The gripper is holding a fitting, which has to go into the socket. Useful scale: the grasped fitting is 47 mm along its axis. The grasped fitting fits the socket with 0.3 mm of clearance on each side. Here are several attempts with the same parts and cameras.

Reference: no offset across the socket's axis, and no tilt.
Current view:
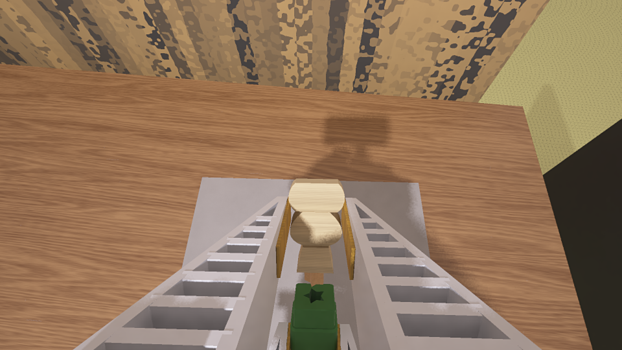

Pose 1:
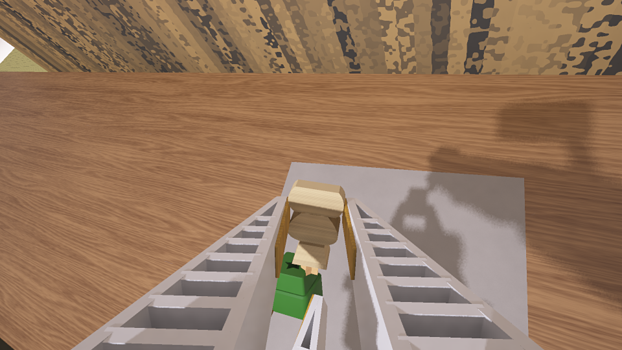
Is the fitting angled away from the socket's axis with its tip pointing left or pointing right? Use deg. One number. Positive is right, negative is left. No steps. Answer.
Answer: -7
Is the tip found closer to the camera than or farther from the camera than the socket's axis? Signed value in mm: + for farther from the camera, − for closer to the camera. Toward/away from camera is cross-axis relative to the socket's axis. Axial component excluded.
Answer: -7.4
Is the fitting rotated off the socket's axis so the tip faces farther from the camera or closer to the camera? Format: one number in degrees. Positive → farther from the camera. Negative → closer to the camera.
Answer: +13
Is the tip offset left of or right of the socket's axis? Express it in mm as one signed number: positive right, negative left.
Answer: +7.6
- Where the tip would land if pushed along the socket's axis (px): (310, 271)

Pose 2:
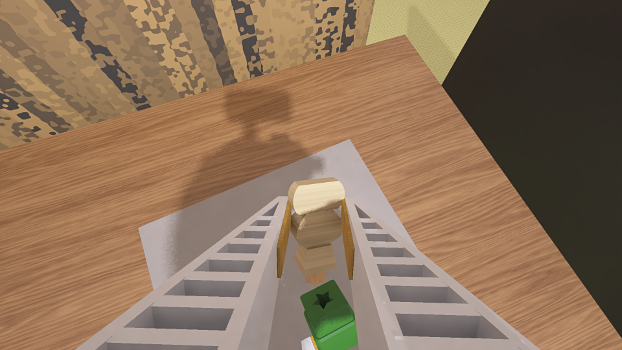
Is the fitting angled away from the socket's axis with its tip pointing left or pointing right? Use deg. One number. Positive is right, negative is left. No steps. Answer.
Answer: -19
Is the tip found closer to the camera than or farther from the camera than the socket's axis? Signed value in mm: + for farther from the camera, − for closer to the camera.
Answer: +3.9
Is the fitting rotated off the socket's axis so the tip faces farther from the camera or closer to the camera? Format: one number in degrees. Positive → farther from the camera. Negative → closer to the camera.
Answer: -2
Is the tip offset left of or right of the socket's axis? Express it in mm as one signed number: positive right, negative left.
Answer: -0.2
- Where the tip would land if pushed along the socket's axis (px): (320, 293)

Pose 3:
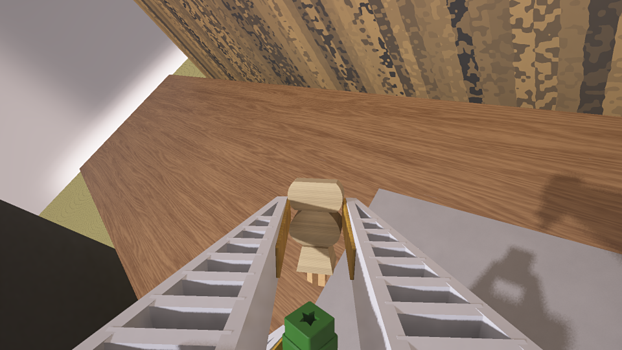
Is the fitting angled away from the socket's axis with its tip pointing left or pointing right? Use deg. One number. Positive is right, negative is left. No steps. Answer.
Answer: 0
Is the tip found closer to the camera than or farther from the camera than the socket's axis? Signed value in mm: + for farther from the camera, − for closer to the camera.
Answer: -4.0
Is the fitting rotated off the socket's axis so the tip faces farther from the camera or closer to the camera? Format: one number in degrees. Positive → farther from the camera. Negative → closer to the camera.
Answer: 0
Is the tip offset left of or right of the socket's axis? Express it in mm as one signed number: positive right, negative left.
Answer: +4.0
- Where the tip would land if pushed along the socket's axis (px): (318, 324)

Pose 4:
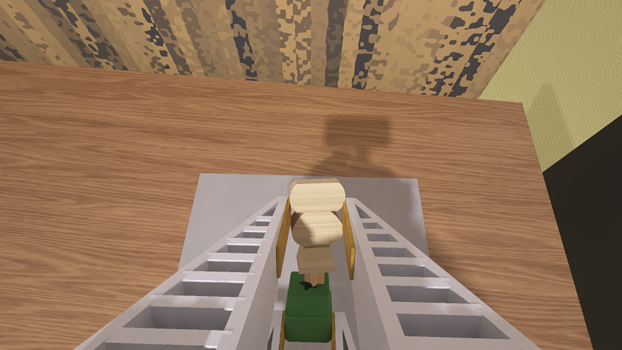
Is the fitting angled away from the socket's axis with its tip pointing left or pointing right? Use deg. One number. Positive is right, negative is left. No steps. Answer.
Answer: 0
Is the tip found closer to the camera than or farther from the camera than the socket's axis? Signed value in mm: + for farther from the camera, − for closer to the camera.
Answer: -0.4
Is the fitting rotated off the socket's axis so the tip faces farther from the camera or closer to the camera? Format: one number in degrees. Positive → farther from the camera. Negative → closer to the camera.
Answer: 0
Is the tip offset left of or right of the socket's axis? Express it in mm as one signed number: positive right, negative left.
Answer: +2.5
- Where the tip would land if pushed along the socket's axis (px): (314, 284)

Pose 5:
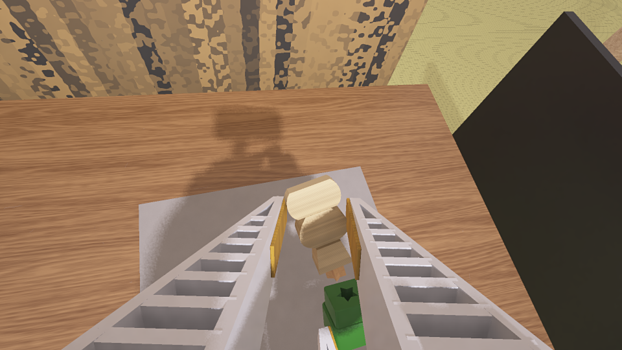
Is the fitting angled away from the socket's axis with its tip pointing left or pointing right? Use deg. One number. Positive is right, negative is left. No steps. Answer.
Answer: +11
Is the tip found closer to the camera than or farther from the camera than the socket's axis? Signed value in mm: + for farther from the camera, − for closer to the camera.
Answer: -1.6
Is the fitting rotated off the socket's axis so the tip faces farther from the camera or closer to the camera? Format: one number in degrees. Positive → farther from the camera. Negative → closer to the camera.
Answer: +4
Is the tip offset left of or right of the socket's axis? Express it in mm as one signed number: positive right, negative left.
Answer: -4.2
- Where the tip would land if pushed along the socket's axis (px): (338, 296)

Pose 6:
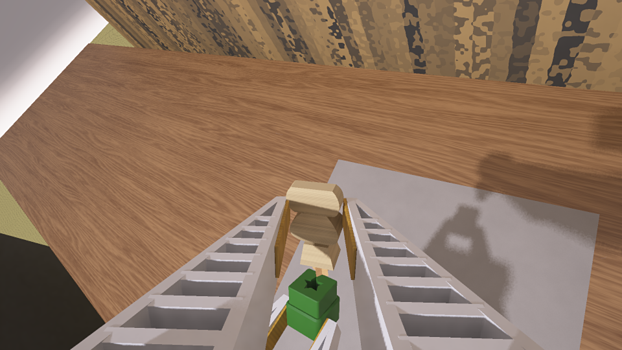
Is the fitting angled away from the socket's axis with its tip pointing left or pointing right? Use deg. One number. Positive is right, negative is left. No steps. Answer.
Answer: +4
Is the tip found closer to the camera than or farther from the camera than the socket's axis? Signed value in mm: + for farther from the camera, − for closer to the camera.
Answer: -2.8
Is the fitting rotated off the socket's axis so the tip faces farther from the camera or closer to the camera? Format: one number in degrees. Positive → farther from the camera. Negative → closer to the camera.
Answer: +9
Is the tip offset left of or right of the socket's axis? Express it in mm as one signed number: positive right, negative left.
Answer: +4.4
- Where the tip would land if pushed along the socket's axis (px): (322, 287)

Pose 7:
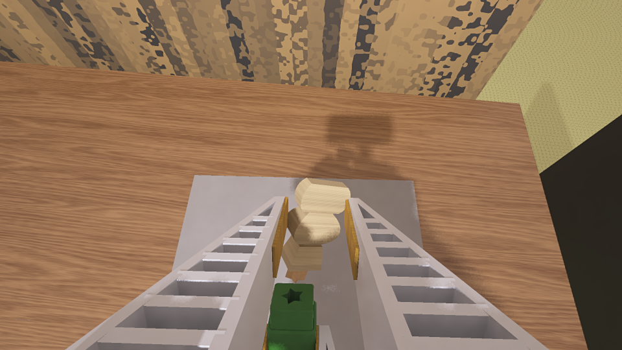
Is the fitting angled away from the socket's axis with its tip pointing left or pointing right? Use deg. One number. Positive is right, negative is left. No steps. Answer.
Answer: -17
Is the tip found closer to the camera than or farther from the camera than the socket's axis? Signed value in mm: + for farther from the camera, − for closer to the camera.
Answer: +4.8
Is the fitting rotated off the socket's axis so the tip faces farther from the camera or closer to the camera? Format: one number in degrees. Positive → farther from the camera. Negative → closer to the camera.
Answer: +2
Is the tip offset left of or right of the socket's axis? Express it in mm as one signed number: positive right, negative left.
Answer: +0.7
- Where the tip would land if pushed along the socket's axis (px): (294, 288)
